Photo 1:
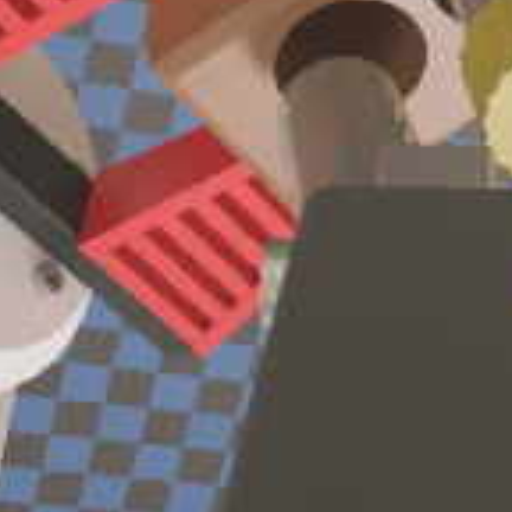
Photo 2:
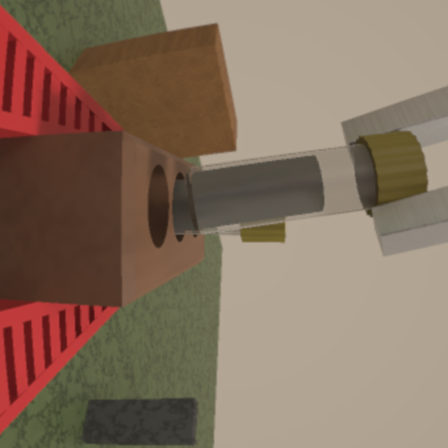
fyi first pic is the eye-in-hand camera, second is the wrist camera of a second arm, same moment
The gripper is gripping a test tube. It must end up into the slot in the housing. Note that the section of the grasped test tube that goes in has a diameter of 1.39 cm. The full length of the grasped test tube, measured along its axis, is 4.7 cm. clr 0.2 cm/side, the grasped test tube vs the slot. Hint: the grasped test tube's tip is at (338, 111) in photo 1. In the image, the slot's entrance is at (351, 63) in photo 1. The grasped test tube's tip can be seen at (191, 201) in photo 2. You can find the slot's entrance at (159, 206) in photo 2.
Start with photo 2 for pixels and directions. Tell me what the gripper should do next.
Swing the test tube's tail end 8.7° down in the image and 6.7° closer to the camera, pivoting on its tip. Shift the test tube 2 mm farther from the camera. Then slide it straight in.
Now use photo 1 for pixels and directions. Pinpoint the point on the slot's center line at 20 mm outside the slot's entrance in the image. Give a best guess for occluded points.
(381, 183)
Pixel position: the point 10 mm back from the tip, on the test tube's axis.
(352, 157)
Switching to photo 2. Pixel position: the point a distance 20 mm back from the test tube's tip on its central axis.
(287, 187)
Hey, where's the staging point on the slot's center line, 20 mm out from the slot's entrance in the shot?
(253, 206)
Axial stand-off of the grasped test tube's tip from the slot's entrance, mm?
7 mm
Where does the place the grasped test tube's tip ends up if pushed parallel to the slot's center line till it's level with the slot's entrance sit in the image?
(156, 201)
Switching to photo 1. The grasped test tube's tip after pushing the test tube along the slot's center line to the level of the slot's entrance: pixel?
(329, 69)
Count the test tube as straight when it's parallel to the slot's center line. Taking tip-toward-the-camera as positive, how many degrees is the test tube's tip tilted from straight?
-10.7 degrees
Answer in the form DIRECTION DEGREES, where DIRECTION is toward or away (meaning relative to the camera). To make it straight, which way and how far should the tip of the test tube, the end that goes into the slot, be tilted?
toward 10.7
